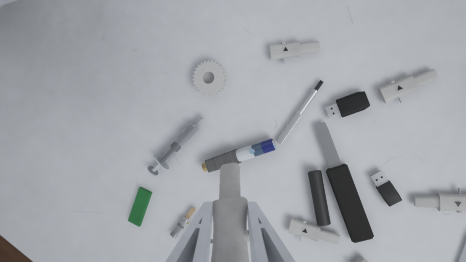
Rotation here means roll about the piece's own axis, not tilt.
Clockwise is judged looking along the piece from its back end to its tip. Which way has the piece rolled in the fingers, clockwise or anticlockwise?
Anticlockwise
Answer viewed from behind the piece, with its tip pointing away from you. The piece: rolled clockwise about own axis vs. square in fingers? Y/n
No
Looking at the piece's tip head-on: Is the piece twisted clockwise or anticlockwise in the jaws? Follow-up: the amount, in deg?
Clockwise, 20.7°
